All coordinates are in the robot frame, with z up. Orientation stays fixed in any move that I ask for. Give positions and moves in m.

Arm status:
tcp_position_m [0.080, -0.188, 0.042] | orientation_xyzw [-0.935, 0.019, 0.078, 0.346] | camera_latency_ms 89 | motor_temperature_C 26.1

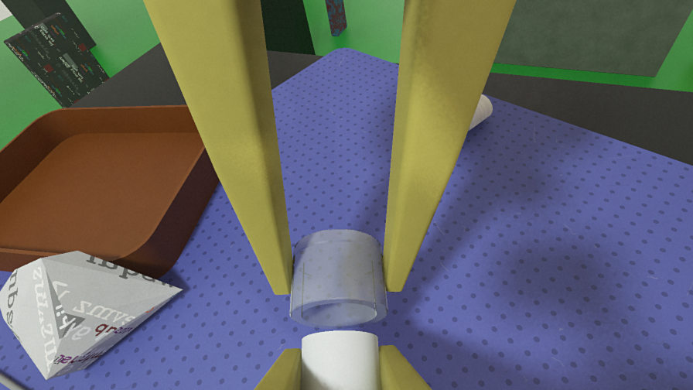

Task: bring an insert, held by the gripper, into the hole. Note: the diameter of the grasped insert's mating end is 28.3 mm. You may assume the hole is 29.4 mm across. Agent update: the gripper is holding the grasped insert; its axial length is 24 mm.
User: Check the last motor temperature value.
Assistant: 26.1 C
